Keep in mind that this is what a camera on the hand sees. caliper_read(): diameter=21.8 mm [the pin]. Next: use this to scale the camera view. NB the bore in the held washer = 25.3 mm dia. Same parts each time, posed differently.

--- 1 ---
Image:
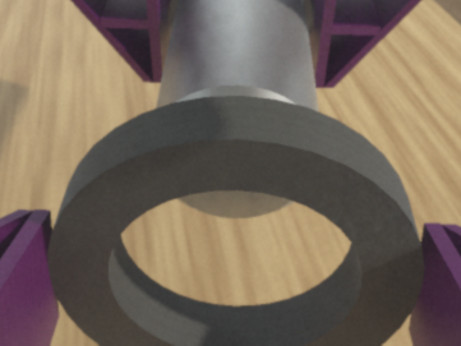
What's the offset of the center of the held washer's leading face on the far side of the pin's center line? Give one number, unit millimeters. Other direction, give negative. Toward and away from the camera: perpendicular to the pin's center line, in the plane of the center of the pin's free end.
-0.2
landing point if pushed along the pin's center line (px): [237, 166]

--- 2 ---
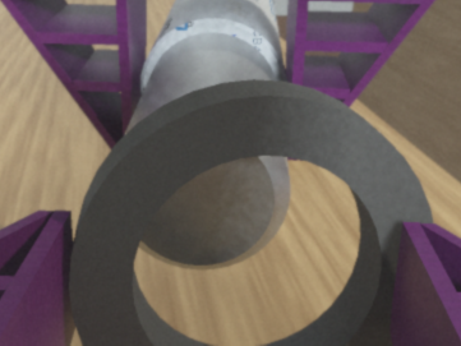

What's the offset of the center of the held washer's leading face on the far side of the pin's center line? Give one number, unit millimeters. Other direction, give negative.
1.8
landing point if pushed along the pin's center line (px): [248, 217]
